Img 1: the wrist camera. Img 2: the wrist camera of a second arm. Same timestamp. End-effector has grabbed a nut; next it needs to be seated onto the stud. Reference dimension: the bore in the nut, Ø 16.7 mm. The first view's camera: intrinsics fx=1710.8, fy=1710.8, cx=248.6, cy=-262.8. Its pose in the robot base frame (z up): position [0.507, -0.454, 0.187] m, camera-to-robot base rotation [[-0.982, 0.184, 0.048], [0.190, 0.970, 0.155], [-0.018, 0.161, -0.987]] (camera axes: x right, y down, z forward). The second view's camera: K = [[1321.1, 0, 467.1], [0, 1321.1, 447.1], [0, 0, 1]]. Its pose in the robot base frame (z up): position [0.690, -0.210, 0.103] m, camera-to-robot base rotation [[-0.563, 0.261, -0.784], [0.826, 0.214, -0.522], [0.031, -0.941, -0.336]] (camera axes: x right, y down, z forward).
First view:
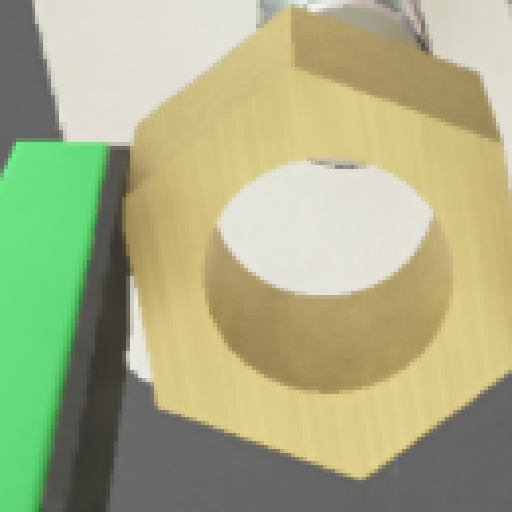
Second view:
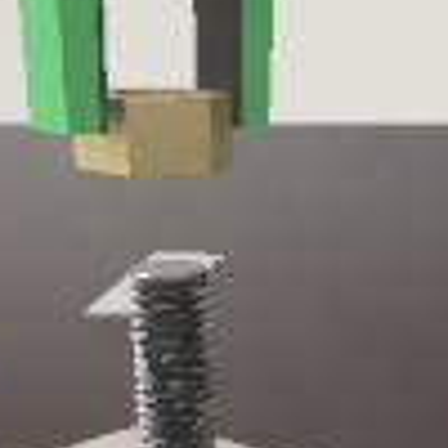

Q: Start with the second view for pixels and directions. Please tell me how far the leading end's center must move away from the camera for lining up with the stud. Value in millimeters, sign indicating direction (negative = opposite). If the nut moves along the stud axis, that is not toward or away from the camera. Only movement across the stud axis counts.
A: 2
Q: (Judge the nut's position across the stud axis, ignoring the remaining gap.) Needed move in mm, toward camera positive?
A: -2 mm
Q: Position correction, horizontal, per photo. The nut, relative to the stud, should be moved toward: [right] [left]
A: Right
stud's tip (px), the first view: [346, 86]
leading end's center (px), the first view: [323, 190]
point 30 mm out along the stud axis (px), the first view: [363, 245]
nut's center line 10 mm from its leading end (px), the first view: [326, 252]
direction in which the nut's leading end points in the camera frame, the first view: [0.02, -0.16, 0.99]
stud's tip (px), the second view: [170, 267]
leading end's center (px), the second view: [156, 167]
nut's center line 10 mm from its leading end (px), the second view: [153, 113]
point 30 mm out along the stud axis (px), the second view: [163, 109]
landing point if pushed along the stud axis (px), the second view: [161, 269]
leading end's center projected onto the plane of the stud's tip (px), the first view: [317, 94]
